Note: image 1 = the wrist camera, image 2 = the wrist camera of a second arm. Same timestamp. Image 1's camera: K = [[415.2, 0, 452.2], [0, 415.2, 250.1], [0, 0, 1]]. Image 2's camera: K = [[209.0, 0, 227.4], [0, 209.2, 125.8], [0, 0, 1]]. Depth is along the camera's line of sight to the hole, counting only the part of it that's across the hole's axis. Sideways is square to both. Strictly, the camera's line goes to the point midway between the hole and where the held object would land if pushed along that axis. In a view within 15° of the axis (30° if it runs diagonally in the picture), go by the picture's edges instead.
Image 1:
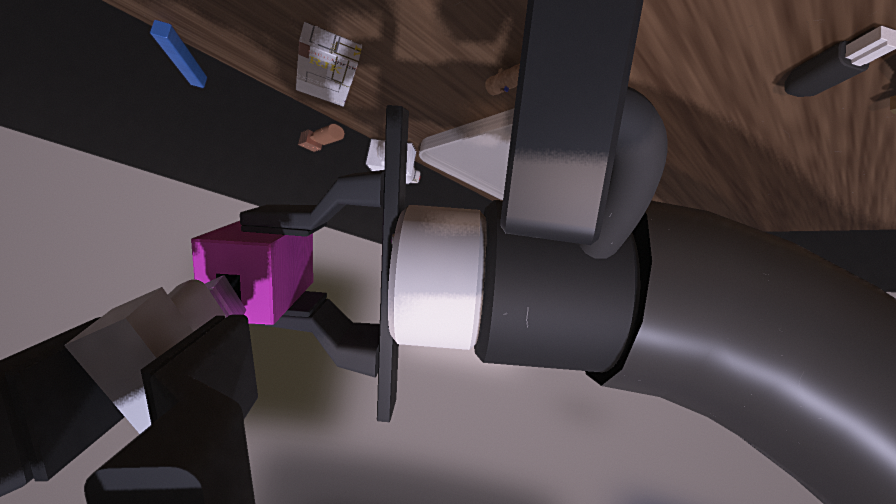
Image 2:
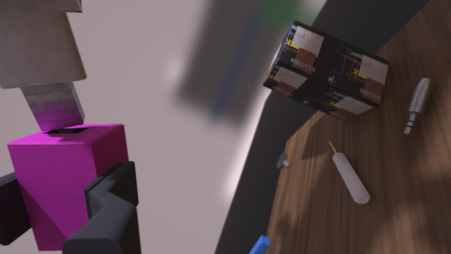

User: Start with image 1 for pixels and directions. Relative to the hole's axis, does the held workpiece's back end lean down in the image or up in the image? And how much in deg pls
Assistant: 8° down
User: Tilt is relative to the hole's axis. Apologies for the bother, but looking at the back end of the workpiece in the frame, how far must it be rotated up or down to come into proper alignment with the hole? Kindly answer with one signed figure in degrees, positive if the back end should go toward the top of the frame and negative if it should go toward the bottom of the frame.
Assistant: +8°
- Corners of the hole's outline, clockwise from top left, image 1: (215, 273), (239, 274), (242, 314), (218, 312)
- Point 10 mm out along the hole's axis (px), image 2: (61, 107)
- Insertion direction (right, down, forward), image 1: [-0.03, -0.24, 0.97]
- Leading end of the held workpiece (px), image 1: (224, 297)
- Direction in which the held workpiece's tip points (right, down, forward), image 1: [-0.26, -0.25, 0.93]
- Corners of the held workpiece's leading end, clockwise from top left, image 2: (47, 123), (84, 117), (83, 124), (43, 131)
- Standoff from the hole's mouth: 3.0 mm
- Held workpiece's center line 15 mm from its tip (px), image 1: (212, 314)
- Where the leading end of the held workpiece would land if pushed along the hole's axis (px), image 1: (228, 294)
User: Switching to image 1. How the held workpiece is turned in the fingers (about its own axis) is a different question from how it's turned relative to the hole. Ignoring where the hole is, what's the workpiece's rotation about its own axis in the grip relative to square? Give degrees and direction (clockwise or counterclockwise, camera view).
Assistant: 21° counterclockwise
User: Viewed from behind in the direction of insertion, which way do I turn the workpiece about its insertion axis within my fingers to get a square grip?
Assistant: Clockwise
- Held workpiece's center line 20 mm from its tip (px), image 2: (45, 78)
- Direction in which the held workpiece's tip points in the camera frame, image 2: [-0.01, 0.87, 0.49]
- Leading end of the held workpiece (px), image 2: (65, 124)
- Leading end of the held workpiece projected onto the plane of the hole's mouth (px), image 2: (66, 130)
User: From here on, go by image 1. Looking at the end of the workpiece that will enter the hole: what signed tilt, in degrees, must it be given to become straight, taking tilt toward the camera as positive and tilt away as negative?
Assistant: 11°
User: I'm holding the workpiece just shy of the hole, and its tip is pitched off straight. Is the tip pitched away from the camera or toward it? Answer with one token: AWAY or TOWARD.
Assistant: AWAY
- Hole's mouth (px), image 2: (66, 130)
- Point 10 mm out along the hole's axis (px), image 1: (213, 304)
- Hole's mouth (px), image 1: (229, 294)
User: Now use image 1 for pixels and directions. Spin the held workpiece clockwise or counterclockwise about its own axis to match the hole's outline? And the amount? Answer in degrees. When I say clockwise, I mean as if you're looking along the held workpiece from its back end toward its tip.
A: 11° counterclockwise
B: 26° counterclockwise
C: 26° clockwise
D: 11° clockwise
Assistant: C
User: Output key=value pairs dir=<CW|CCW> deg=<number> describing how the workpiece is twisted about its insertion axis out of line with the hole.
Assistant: dir=CCW deg=26
